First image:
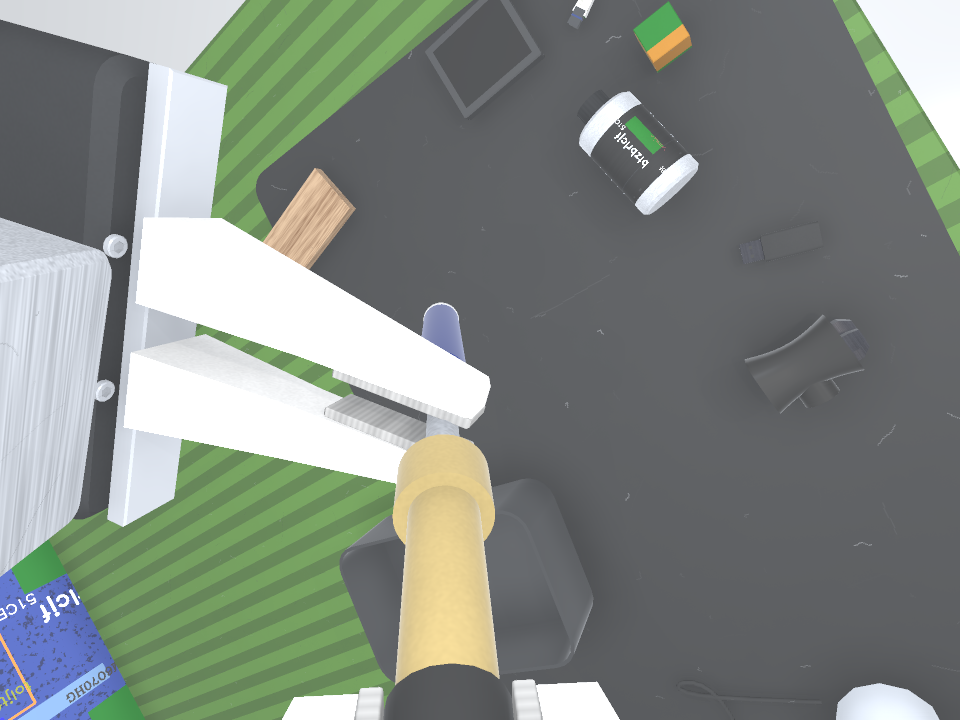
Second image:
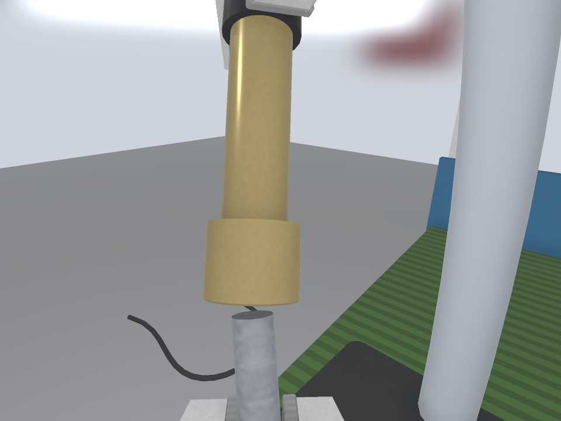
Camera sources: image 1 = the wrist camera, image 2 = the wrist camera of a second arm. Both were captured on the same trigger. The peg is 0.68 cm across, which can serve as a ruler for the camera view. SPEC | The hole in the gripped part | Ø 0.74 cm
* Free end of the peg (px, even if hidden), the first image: (442, 467)
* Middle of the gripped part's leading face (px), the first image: (443, 474)
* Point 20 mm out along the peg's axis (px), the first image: (443, 525)
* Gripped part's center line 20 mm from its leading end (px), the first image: (444, 548)
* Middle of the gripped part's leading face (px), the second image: (251, 299)
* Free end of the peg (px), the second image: (252, 314)
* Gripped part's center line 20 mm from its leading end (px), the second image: (256, 179)
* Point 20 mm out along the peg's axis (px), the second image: (244, 193)
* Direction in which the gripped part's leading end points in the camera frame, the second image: [-0.03, 0.99, -0.13]
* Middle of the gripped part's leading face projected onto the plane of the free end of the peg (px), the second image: (252, 314)
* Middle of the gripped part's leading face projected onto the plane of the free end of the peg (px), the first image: (443, 468)
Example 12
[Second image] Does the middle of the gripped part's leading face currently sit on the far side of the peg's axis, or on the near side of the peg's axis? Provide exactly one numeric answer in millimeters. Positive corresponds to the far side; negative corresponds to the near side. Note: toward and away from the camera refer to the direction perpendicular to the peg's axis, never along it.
0
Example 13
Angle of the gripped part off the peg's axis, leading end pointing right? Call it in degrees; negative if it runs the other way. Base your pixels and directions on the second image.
-6
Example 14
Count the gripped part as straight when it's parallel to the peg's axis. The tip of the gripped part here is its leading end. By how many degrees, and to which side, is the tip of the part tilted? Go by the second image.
6° to the left
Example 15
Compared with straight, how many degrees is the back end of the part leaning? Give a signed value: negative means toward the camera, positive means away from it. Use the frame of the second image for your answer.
+2°
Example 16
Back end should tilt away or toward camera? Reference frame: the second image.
toward
